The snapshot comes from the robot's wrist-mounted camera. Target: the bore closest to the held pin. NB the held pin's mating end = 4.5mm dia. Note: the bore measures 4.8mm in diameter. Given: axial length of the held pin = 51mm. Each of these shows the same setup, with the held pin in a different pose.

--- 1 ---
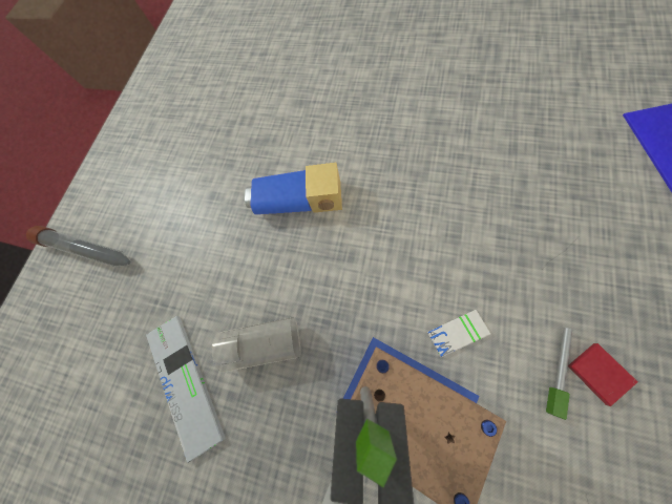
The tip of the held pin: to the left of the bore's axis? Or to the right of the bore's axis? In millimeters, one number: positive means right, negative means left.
-5.8
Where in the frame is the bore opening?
(379, 395)

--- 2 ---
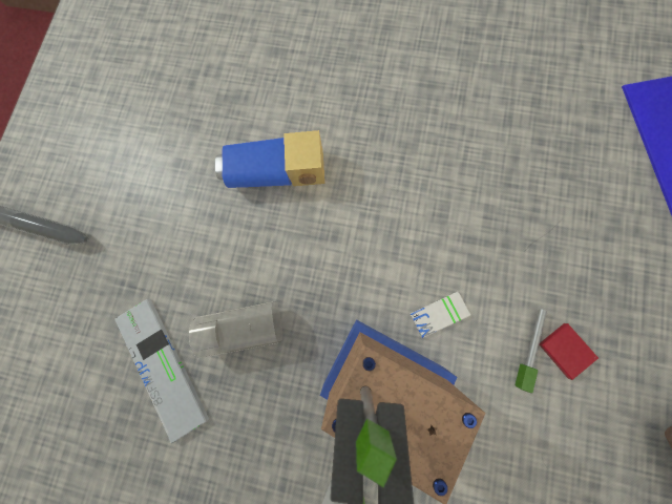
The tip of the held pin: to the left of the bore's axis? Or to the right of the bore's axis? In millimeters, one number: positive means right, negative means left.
0.0
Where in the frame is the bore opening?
(365, 392)

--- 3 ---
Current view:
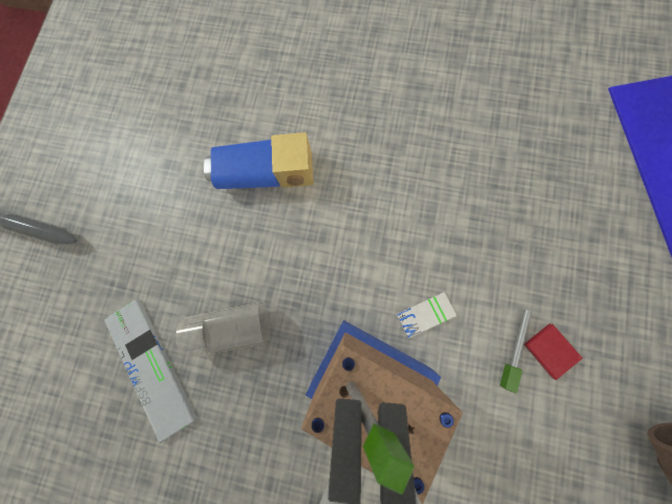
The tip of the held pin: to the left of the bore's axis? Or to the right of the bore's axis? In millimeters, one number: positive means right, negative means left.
+2.7
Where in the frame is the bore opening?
(344, 391)

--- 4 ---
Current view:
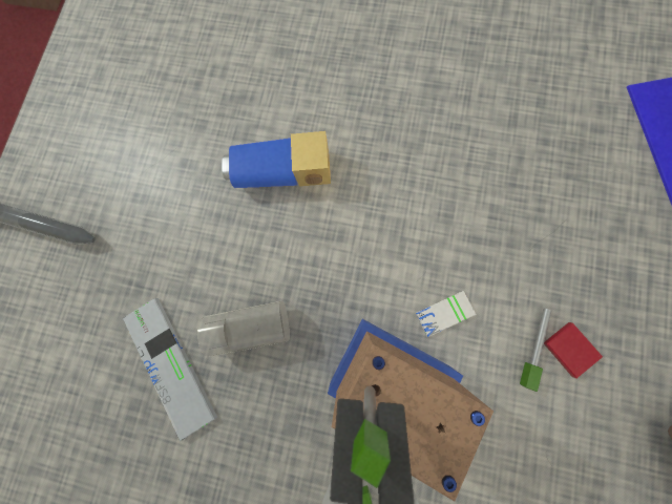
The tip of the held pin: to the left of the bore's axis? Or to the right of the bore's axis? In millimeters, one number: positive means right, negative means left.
-2.3
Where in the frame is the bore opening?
(375, 390)

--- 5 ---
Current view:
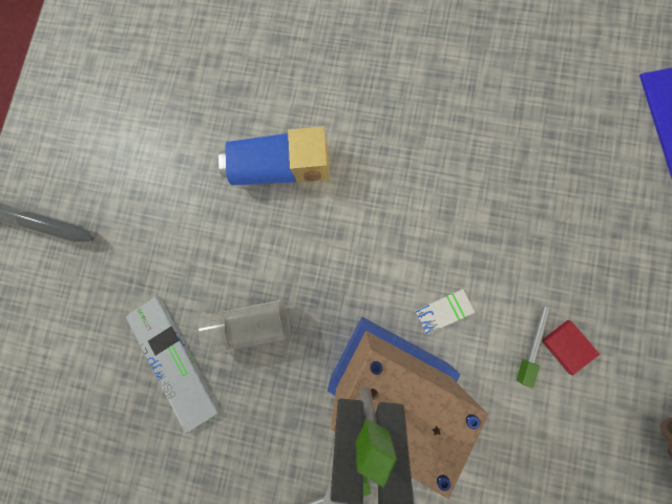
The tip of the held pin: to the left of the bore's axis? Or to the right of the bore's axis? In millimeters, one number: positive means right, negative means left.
-2.9
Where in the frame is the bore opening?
(372, 394)

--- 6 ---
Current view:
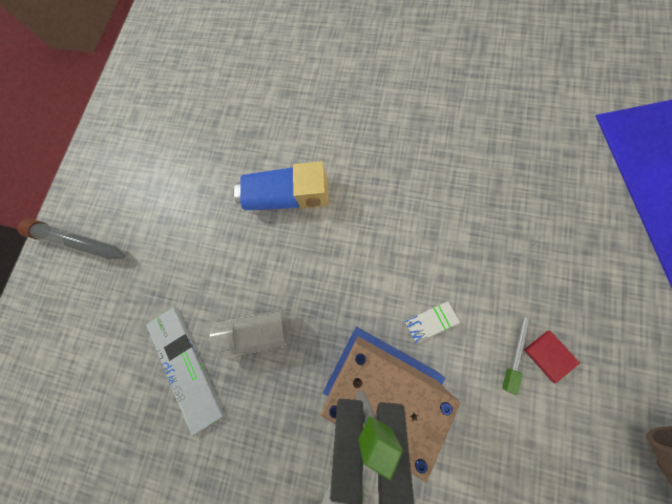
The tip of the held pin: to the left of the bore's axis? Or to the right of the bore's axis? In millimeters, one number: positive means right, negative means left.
+2.0
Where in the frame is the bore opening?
(357, 383)

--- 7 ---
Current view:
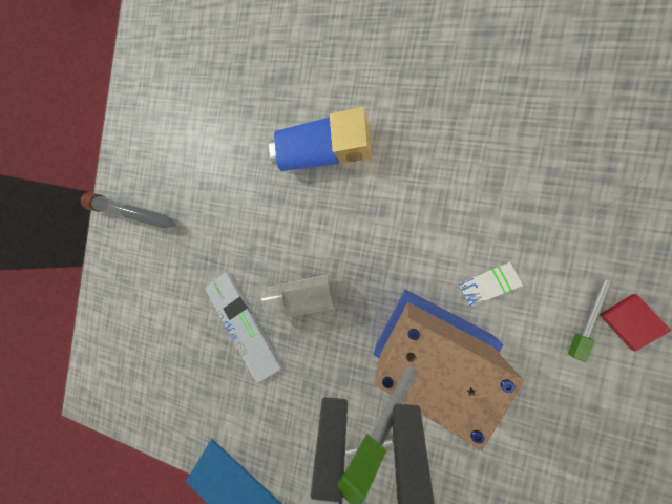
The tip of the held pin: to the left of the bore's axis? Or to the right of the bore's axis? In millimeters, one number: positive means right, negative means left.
-0.2
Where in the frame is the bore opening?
(411, 357)

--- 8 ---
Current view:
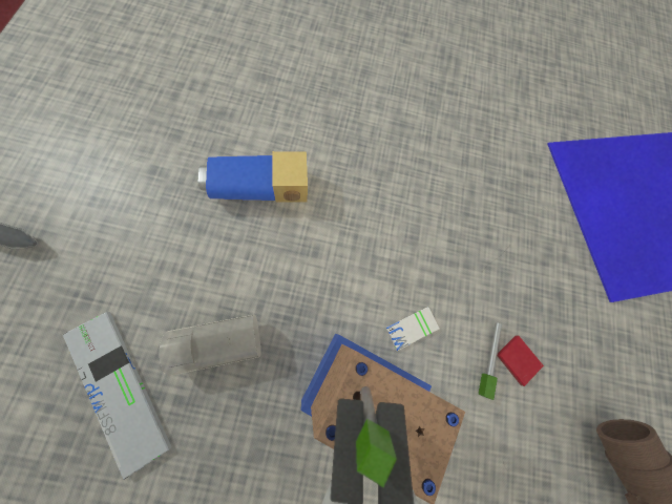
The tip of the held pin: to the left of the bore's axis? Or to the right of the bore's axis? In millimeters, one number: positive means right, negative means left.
+2.2
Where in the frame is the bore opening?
(358, 396)
